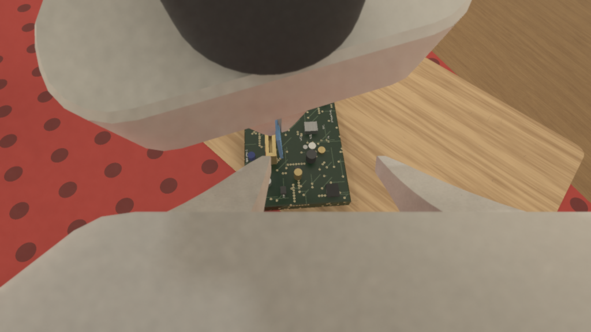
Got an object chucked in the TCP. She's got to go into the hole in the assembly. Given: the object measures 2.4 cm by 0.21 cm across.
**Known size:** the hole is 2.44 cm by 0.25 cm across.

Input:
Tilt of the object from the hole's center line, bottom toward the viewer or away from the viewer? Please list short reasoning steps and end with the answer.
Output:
Bottom at (279, 142)
30 mm back along its center line: (276, 123)
If it were straight, that would be at (278, 117)
The difference has a component of 5.3 px toward the viewer
At about 1.39 px/mm, that's 5.3 / 1.39 = 3.8 mm
Its top leans asin(3.8 / 30) = 7° that way, so its bottom points away from the viewer
Answer: Away

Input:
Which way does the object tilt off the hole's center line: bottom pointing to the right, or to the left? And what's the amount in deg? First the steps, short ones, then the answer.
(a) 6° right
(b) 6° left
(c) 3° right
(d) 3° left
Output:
Bottom at (279, 142)
30 mm back along its center line: (276, 123)
If it were straight, that would be at (278, 117)
The difference has a component of 2.9 px to the left
At about 1.67 px/mm, that's 2.9 / 1.67 = 1.7 mm
Its top leans asin(1.7 / 30) = 3° that way, so its bottom points to the right
Answer: c

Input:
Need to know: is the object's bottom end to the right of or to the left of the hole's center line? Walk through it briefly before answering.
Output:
Bottom at (279, 142), hole at (270, 138)
Gap along the axis ≈ 6.1 mm
Pushed straight in, it lands at (280, 146)
Its miss has a component of 9.3 px to the right
Scale that way ≈ 1.38 px/mm
Offset = 9.3 / 1.38 = 6.7 mm
Answer: Right

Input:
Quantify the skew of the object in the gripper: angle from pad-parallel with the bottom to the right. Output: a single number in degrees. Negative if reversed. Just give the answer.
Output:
1

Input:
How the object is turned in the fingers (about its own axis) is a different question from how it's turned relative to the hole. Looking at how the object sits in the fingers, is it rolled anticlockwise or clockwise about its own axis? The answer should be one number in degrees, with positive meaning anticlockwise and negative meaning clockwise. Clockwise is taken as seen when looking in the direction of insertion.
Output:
-11

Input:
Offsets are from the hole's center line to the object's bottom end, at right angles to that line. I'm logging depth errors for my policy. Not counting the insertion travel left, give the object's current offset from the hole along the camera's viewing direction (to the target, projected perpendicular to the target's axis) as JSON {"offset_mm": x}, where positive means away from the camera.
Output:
{"offset_mm": -7.9}

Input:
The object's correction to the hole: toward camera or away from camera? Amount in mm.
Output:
Away from camera, 7.9 mm.
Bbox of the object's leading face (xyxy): [276, 126, 283, 158]
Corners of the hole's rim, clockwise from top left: (267, 124), (271, 123), (272, 152), (269, 152)
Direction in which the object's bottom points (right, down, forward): [0.02, 0.30, 0.95]
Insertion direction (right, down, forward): [-0.02, 0.43, 0.90]
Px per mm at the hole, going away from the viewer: 1.2
